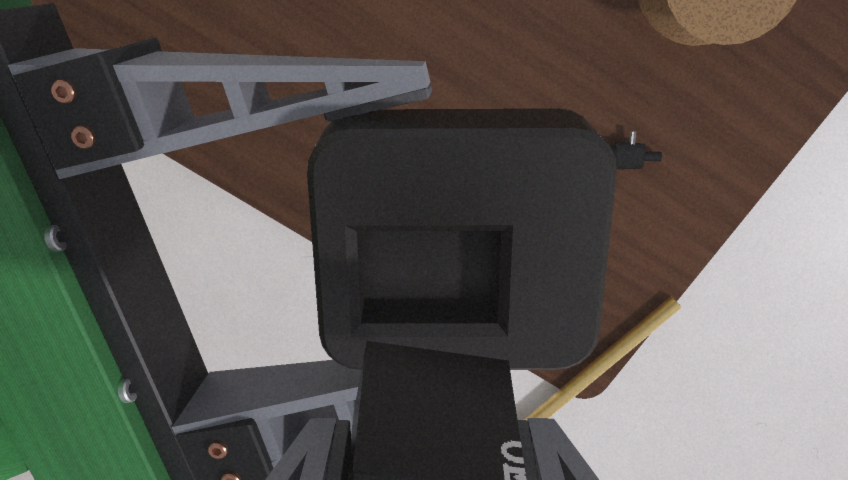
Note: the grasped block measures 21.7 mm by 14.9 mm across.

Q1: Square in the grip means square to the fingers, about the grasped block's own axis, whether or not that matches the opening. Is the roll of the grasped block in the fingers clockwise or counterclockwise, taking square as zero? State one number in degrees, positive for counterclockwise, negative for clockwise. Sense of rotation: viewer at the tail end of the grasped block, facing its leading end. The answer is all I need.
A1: -11
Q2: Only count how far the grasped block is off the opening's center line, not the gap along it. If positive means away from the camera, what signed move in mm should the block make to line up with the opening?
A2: -7.9 mm
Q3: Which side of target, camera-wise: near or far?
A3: Far.
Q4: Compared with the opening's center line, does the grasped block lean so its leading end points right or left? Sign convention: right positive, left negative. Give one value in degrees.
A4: 0
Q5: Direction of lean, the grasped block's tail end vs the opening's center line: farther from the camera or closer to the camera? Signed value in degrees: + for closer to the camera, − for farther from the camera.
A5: -10
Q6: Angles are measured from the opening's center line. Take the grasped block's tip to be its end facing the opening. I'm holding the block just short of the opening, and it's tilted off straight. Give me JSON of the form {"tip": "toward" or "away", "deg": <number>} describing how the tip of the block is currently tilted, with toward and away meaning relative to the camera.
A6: {"tip": "toward", "deg": 10}
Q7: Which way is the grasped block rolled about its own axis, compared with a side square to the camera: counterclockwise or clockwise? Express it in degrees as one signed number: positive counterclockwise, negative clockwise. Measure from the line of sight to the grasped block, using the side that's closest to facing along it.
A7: -11
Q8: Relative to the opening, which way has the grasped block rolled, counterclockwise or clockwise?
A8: Clockwise
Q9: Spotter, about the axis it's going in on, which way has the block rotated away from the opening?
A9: Clockwise
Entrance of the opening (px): (429, 283)
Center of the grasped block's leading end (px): (429, 385)
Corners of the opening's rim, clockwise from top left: (355, 235), (502, 234), (498, 328), (360, 328)
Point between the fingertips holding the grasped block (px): (431, 432)
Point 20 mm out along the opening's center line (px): (428, 342)
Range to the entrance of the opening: 12.4 cm
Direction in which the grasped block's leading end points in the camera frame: [0.00, -0.54, 0.84]
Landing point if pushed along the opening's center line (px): (429, 322)
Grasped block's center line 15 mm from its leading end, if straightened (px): (429, 449)
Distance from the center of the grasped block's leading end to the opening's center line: 7.9 mm
